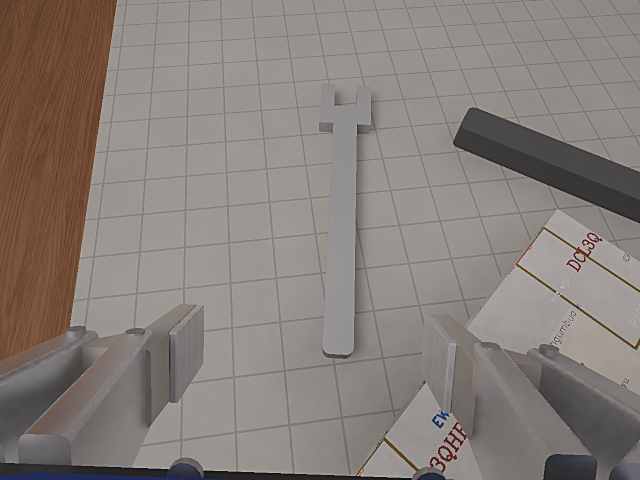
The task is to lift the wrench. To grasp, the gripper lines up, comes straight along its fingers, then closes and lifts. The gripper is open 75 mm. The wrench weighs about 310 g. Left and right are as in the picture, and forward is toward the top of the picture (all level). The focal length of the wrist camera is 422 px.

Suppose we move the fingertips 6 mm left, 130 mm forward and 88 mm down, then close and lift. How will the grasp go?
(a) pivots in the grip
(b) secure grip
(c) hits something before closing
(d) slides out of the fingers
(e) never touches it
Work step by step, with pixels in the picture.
Open fingertips: (248, 177) and (360, 181)
Their height above the table: 10 mm
Way in: clear.
The fingers overlap it by 7 mm from their tips.
Width at the pads: 16 mm
Once gripped, the pads press on it head-on.
Weight: about 310 g
Center of mass: (342, 188)
The pads can hold that.
Answer: b

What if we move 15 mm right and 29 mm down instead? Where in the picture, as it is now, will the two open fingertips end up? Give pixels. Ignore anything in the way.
(256, 353) and (441, 361)
